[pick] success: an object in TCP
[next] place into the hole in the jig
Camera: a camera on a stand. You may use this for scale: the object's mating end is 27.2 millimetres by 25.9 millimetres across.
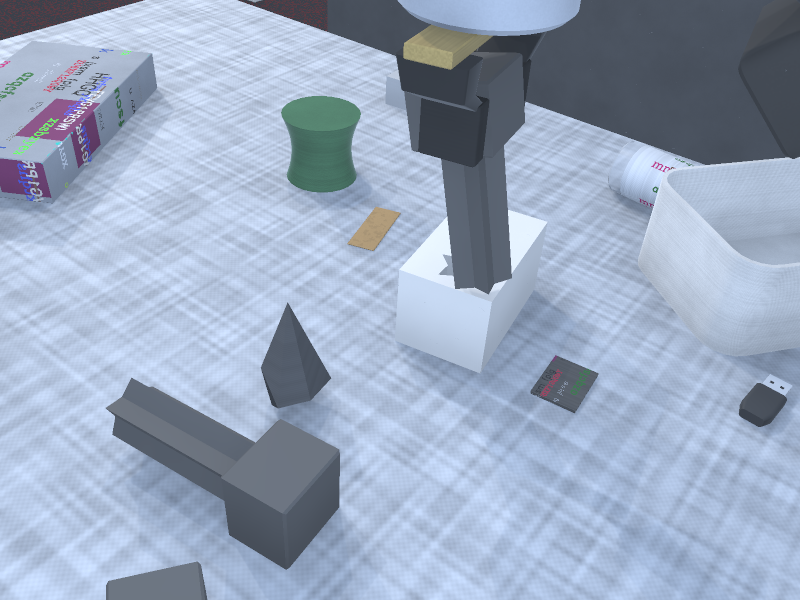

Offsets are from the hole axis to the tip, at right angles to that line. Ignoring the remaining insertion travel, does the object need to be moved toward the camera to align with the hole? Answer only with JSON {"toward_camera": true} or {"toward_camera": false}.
{"toward_camera": false}

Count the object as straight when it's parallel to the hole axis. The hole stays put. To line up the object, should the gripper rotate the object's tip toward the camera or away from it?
Rotate the tip 4.1° away from the camera.

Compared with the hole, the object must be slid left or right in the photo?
Left

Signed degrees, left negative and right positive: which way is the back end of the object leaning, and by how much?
-11.1°

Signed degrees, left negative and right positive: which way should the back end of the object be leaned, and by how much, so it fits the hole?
+11.1°
